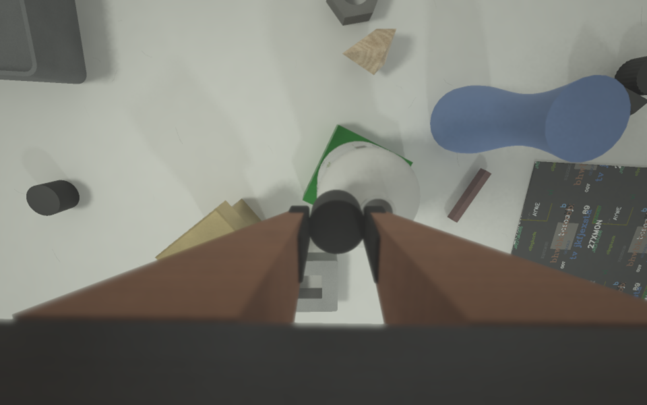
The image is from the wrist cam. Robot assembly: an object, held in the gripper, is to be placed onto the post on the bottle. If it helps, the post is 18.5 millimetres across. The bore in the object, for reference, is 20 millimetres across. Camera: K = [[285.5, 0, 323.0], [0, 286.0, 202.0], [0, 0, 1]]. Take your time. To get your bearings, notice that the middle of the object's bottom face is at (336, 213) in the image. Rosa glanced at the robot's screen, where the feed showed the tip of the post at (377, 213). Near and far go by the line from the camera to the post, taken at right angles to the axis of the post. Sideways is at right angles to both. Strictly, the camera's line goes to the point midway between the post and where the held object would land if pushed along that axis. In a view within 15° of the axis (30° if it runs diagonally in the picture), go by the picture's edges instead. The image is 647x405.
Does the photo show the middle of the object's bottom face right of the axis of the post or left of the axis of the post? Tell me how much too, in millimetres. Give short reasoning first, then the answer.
Leading end at (336, 213), post at (377, 213)
Gap along the axis ≈ 1.7 mm
Pushed straight on, it lands at (335, 212)
Its miss has a component of 37.7 px left
Scale that way ≈ 2.08 px/mm
Offset = 37.7 / 2.08 = 18.1 mm
Answer: 18.1 mm left
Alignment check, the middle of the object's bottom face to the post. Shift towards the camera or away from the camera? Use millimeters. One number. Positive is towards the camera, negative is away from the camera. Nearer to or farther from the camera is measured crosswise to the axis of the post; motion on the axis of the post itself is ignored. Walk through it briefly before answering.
Leading end at (336, 213), post at (377, 213)
Gap along the axis ≈ 1.7 mm
Pushed straight on, it lands at (335, 212)
Its miss has a component of 16.5 px towards the camera
Scale that way ≈ 1.96 px/mm
Offset = 16.5 / 1.96 = 8.4 mm
Answer: -8.4
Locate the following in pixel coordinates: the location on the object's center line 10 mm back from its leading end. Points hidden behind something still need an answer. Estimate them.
(336, 220)
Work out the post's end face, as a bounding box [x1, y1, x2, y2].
[358, 195, 396, 231]
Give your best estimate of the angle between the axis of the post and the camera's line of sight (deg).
22
